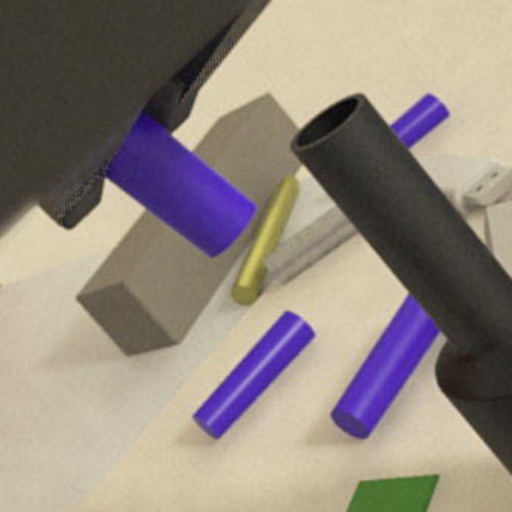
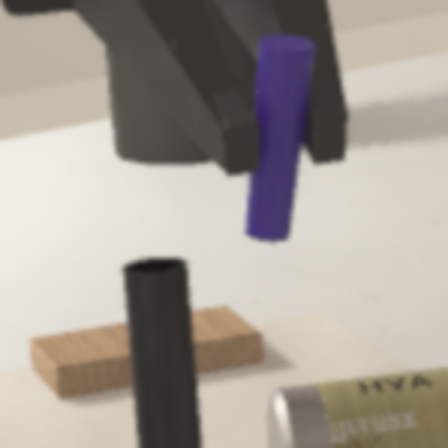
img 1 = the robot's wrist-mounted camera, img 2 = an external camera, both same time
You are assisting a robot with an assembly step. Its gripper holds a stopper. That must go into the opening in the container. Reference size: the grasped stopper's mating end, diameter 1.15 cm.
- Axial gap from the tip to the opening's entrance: 1.2 mm

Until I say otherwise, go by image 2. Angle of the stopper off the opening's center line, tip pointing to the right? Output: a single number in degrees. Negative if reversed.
-10

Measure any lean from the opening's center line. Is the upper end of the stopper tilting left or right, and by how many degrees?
Right, 10 degrees
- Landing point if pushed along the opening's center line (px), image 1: x=236, y=236
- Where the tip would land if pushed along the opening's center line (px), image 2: x=267, y=239
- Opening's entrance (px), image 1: x=326, y=122
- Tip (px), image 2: x=267, y=234
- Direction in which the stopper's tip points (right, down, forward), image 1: [0.78, 0.62, 0.04]
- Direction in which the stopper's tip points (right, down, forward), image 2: [-0.10, 0.98, 0.18]

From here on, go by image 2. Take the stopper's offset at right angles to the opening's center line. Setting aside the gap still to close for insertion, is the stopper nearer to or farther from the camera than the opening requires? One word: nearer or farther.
farther

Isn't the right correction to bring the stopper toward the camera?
Yes
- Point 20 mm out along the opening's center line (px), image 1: x=252, y=30
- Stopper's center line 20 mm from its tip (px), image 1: x=129, y=149
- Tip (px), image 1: x=231, y=231

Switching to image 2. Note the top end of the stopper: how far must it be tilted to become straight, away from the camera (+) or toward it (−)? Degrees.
6°

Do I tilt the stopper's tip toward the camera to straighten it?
Yes.
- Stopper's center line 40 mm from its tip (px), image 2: x=285, y=66
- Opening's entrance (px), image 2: x=155, y=265

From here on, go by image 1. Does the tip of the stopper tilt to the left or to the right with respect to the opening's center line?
Right
